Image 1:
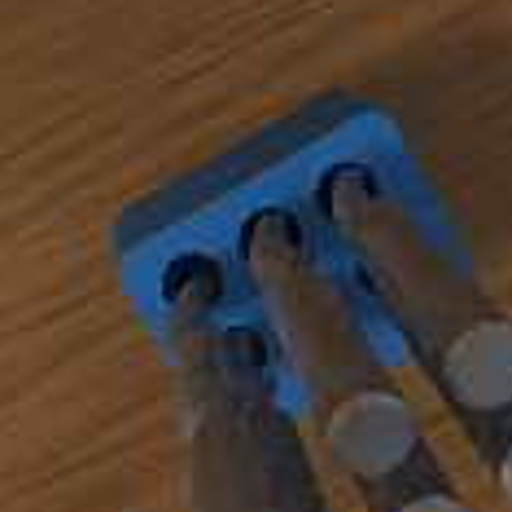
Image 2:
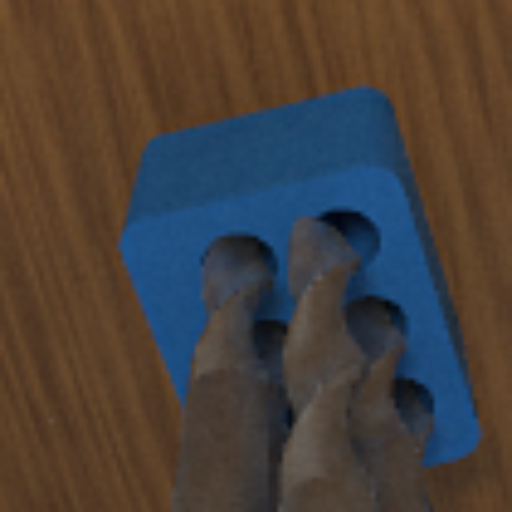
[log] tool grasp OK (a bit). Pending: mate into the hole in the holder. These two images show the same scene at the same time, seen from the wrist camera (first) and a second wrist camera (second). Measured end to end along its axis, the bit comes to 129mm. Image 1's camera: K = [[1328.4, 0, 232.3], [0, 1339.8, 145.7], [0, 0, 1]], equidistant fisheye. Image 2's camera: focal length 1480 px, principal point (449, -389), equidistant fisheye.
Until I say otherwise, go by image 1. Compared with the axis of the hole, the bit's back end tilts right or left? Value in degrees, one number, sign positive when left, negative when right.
+1
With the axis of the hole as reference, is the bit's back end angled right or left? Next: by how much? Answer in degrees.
1° left
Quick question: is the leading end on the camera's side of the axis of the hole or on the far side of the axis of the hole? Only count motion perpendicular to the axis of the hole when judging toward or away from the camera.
far side
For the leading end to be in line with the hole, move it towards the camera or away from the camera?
towards
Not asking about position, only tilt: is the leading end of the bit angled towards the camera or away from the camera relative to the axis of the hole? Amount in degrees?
0°
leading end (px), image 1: (190, 302)
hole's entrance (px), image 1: (192, 283)
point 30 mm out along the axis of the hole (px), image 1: (206, 334)
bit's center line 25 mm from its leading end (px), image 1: (199, 346)
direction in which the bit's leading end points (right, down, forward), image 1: [-0.10, -0.20, 0.98]
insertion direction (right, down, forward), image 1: [-0.11, -0.19, 0.98]
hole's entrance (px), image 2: (342, 242)
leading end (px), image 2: (324, 239)
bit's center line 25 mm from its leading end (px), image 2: (325, 318)
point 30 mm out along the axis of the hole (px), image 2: (346, 338)
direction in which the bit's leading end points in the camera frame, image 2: [-0.08, -0.07, 0.99]
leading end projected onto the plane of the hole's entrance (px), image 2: (323, 234)
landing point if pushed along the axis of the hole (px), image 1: (189, 299)
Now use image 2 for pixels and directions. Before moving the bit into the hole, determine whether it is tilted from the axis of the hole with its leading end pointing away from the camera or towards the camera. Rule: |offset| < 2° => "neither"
neither
